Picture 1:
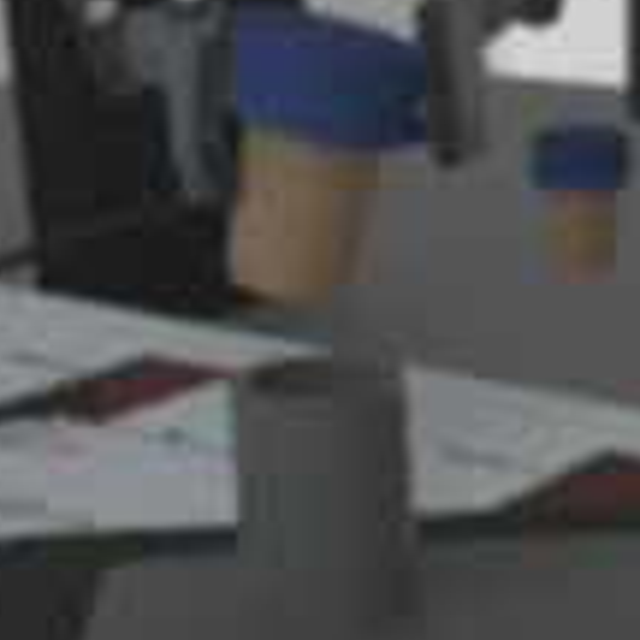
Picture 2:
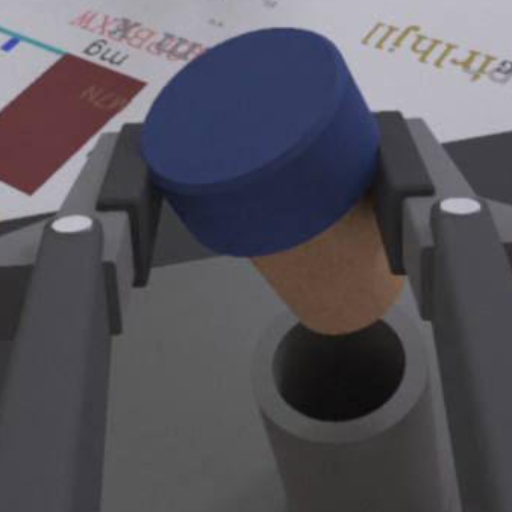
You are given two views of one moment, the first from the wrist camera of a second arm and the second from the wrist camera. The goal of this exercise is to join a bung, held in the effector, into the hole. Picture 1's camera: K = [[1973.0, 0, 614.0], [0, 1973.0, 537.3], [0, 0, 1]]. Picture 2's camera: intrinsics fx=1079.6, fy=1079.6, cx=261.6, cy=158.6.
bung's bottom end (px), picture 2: [347, 282]
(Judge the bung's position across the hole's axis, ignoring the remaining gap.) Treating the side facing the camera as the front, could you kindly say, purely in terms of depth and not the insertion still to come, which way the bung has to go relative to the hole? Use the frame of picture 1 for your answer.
Toward the back
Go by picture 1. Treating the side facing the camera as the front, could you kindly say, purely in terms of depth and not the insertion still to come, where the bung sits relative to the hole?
In front of it
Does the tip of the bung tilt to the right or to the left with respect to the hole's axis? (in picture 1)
left
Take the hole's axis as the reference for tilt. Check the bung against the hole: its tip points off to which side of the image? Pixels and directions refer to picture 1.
Left
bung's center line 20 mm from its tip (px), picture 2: [300, 205]
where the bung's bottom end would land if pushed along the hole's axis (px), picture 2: [358, 346]
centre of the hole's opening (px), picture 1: [316, 378]
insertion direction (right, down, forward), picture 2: [0.17, 0.70, 0.70]
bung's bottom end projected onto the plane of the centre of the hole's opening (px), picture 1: [293, 383]
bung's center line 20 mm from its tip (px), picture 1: [308, 167]
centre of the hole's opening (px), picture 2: [338, 362]
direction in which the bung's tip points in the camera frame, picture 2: [0.41, 0.65, 0.64]
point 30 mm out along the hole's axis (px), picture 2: [315, 252]
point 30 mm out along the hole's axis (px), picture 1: [305, 207]
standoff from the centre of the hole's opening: 18.1 mm
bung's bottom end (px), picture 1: [286, 281]
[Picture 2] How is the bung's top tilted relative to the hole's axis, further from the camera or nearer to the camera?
further
